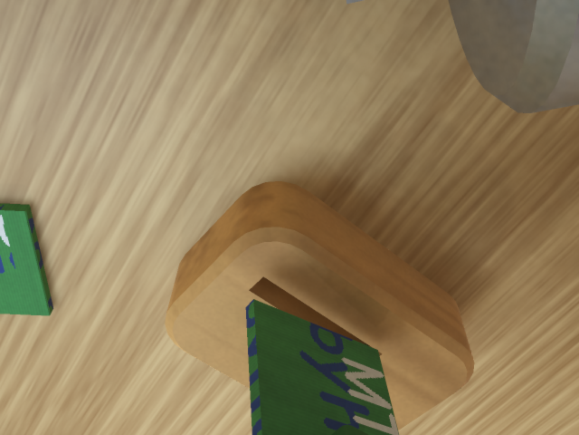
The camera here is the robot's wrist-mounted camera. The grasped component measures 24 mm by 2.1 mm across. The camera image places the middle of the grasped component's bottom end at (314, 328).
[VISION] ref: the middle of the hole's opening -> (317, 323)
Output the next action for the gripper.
Tilt the grasped component's rear end 6° to the left and 5° nearer to the camera, pivoting on its leading end. Roll it 5° clockwise, as seen from its rear end. Shift the grasped component 3 mm further from the camera. Then guide it straight in.
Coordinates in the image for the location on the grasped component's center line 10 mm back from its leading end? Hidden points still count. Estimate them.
(323, 382)
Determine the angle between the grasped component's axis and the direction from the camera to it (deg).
50°
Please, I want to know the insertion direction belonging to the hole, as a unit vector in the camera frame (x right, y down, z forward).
[0.03, -0.56, 0.83]
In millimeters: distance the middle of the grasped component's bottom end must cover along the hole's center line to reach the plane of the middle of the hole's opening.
4 mm
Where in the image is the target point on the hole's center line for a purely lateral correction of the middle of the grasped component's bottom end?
(318, 340)
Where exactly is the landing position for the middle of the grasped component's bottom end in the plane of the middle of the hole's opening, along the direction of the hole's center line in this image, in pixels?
(314, 311)
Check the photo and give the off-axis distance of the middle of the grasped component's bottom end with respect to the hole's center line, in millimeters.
3 mm
